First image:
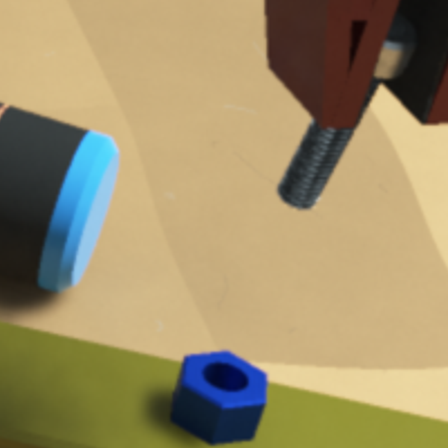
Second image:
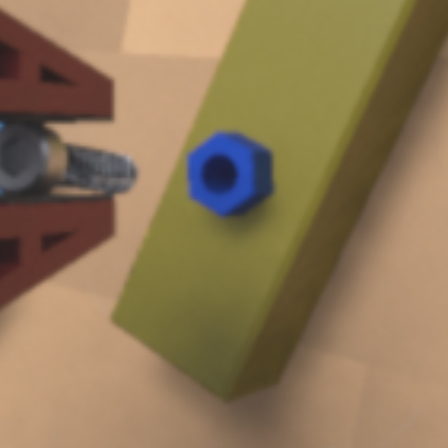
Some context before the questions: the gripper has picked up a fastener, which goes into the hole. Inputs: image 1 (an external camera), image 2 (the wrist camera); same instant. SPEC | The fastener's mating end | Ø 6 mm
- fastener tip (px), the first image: (295, 197)
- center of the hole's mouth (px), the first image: (225, 376)
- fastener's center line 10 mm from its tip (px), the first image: (325, 141)
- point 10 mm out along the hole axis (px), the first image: (242, 322)
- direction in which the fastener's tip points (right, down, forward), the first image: [-0.26, 0.68, 0.69]
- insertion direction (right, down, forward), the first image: [-0.14, 0.76, 0.63]
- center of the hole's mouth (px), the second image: (219, 174)
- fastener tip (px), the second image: (120, 174)
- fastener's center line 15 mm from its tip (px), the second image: (70, 166)
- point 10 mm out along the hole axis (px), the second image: (188, 175)
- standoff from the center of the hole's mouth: 33.3 mm
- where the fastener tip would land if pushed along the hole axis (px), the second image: (231, 171)
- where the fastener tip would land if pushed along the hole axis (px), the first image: (234, 386)
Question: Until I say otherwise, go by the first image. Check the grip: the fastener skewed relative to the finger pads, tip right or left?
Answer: left
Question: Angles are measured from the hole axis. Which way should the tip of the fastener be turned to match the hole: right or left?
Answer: Right
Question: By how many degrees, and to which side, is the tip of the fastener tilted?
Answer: 8° to the left
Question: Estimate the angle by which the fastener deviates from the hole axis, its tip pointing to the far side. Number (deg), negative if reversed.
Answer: 3
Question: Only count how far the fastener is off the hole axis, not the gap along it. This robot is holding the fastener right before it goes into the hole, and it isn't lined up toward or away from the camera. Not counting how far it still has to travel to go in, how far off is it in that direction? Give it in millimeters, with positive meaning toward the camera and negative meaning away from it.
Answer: +1.7 mm
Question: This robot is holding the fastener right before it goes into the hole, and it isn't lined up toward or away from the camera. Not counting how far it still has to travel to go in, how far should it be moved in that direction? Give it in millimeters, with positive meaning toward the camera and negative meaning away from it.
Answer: -1.7 mm
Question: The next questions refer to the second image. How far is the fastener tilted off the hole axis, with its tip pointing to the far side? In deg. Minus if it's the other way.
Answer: 8
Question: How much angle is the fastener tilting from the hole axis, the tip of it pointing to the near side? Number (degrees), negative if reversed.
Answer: -8
